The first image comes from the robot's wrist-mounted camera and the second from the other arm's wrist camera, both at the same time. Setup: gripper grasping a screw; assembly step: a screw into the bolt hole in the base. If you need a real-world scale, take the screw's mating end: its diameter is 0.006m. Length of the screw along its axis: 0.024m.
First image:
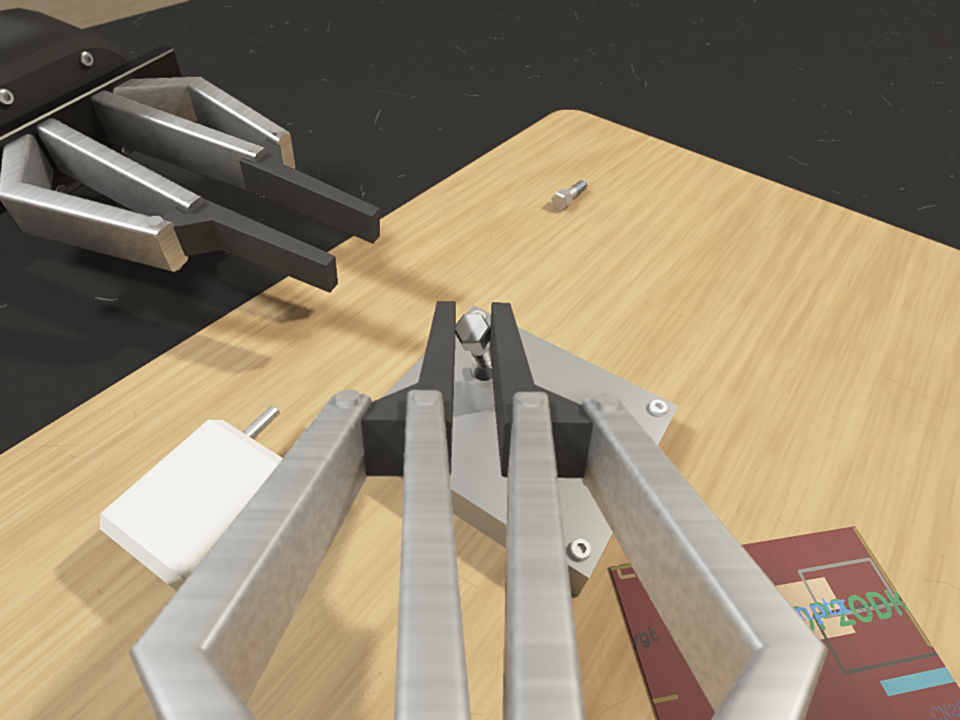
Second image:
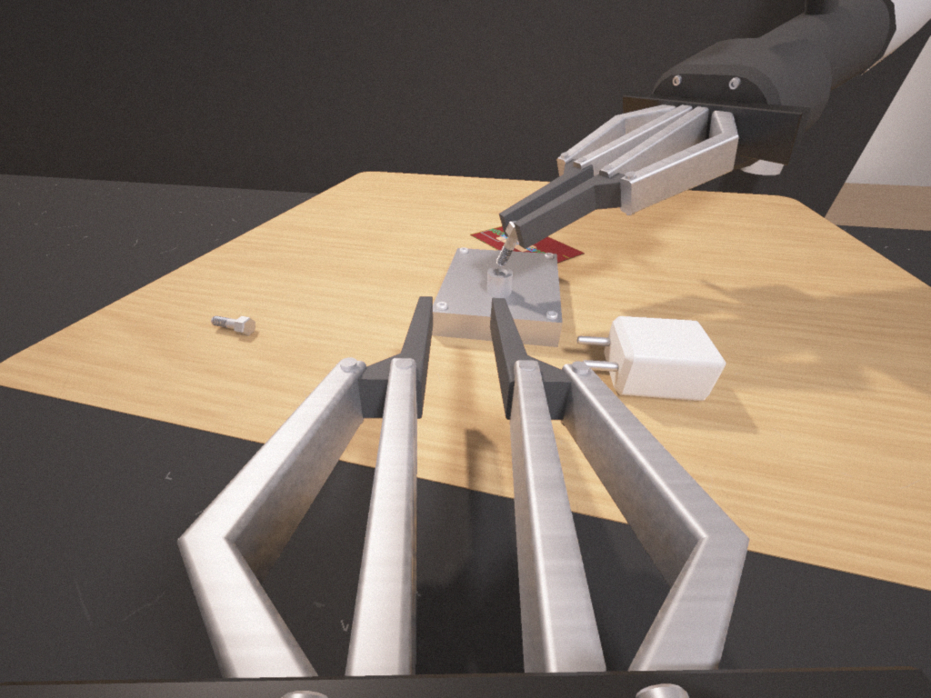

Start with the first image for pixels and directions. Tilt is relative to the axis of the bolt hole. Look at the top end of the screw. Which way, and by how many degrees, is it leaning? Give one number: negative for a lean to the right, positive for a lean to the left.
+10°
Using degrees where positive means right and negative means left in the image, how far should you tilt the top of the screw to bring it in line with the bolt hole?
10°
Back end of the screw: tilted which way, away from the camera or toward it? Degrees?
Toward the camera, 18°
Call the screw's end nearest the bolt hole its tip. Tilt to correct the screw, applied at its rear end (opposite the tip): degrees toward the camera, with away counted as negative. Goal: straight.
-18°
